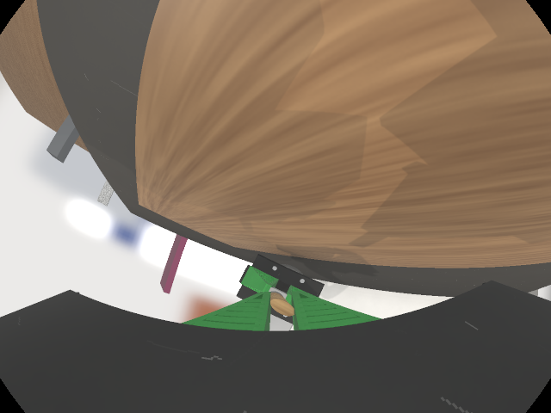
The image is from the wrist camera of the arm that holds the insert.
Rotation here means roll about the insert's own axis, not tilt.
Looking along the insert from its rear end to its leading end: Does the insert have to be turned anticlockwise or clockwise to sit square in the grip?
Anticlockwise
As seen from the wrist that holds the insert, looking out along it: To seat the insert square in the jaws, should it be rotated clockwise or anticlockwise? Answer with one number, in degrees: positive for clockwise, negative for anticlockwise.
-32
